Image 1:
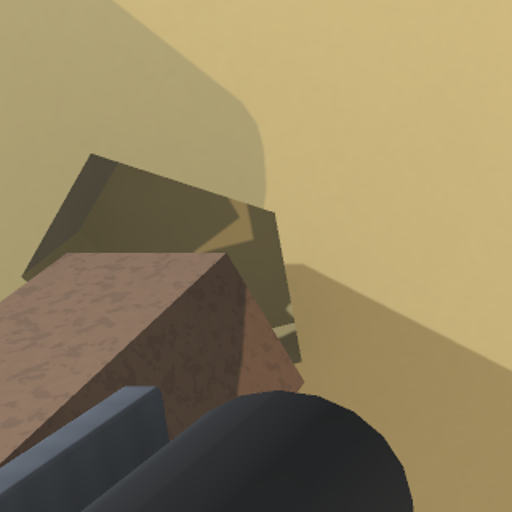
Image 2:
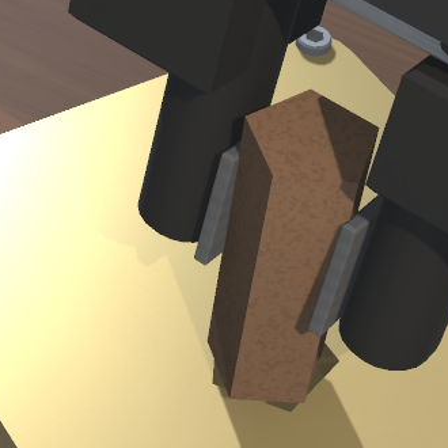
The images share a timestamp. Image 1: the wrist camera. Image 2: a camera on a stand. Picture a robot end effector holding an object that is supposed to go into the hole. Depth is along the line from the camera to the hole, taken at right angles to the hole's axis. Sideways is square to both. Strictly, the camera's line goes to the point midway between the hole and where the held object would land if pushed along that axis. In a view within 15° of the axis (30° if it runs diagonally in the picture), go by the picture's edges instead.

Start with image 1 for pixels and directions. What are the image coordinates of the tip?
(173, 347)
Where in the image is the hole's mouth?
(169, 284)
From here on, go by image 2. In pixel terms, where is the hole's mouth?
(271, 354)
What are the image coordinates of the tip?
(266, 359)
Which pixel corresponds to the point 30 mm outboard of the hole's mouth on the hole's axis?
(294, 228)
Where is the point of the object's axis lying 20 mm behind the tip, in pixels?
(284, 274)
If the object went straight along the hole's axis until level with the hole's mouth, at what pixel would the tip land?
(263, 372)
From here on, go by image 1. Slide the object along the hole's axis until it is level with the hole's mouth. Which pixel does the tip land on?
(195, 324)
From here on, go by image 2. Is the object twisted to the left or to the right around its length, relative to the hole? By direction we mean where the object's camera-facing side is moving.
Right
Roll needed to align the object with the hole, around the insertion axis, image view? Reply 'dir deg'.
cw 21
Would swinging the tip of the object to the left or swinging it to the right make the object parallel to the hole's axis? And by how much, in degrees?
1° right
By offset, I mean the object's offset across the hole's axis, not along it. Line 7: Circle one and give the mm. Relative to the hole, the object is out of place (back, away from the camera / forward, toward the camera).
Forward, toward the camera, 3.5 mm
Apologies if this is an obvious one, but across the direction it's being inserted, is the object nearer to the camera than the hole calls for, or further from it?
nearer
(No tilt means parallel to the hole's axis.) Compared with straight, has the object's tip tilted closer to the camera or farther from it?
Closer to the camera.
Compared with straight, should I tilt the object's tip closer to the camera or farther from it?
Farther from the camera.
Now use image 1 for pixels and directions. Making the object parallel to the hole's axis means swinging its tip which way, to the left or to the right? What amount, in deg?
2° left
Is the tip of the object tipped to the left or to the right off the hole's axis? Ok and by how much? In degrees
2° right
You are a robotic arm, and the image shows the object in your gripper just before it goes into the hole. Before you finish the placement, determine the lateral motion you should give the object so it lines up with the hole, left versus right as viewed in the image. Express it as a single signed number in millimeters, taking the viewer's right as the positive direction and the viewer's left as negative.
-3.2 mm
